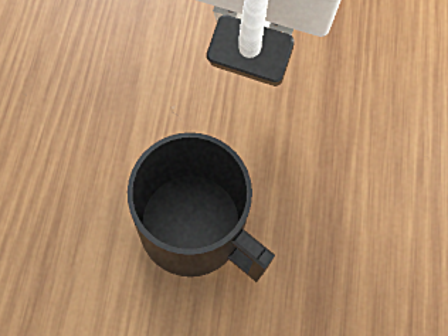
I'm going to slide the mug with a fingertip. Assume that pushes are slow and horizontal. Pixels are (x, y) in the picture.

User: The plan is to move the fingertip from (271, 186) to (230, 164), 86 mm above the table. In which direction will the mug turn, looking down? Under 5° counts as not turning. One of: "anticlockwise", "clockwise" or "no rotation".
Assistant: anticlockwise
